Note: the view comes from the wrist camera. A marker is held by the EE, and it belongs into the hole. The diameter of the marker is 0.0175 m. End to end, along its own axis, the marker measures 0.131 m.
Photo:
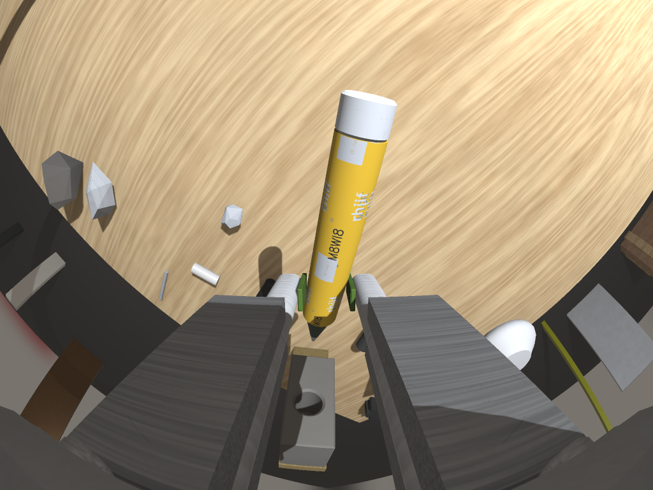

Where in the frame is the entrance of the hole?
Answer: (308, 402)

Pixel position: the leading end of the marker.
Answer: (313, 340)

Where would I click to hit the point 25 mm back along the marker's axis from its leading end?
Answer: (319, 315)

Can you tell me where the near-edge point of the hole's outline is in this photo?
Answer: (307, 414)

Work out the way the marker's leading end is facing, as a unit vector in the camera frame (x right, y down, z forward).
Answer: [-0.16, 0.78, 0.61]

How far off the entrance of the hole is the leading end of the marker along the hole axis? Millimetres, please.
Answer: 76.4 mm

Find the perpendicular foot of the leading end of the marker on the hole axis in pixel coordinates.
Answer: (319, 342)

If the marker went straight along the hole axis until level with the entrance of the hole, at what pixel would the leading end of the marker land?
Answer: (304, 400)

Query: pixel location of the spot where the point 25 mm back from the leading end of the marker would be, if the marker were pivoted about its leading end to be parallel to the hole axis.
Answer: (317, 309)

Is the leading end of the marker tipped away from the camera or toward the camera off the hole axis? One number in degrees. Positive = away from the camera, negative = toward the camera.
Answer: +10

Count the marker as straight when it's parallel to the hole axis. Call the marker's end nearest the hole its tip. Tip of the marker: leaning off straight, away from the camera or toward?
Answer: Away

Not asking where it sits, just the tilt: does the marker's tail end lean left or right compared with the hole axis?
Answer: Right

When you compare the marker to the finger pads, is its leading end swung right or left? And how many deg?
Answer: Left, 9°

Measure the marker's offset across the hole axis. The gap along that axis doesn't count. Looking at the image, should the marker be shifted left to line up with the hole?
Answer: No

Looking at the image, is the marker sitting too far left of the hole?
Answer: Yes
